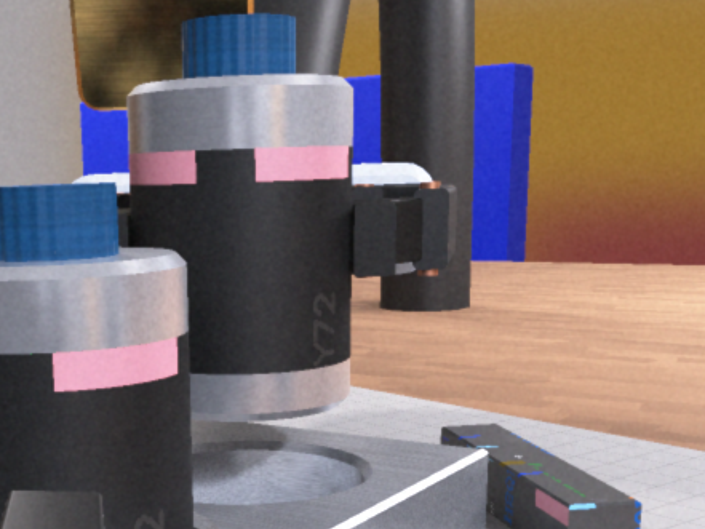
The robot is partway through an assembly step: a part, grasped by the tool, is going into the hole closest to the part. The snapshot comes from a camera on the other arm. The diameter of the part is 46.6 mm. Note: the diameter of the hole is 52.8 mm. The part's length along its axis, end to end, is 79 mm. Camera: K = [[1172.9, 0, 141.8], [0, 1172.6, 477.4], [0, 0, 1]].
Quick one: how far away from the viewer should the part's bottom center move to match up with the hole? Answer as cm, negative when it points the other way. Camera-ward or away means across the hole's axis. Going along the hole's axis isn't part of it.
-0.12
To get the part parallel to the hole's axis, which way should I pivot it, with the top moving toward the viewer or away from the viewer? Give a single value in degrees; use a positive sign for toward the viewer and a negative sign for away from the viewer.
0
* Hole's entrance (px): (243, 469)
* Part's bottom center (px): (242, 401)
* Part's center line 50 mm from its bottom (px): (240, 167)
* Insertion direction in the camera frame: [0.04, 0.97, 0.25]
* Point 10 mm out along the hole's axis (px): (242, 425)
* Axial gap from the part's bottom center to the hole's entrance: 1.51 cm
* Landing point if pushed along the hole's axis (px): (243, 467)
